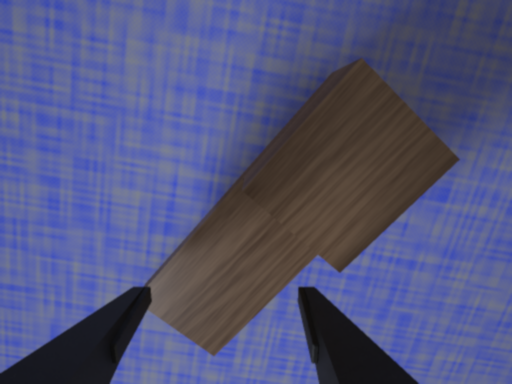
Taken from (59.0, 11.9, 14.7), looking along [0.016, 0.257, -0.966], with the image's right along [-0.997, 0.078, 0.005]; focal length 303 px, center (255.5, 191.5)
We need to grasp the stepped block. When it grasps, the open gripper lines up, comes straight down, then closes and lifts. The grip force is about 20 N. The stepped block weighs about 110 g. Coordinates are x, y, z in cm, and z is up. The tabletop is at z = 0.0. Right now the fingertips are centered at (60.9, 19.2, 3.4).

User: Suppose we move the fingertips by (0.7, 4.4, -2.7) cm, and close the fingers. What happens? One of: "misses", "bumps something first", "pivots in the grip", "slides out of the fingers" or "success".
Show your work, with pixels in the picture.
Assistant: Open fingertips: (167, 337) and (281, 337)
Their height above the table: 0.7 cm
Way in: clear.
The fingers overlap it by 0.9 cm from their tips.
They meet a corner or a slope.
That's too steep for friction to hold.
Answer: slides out of the fingers
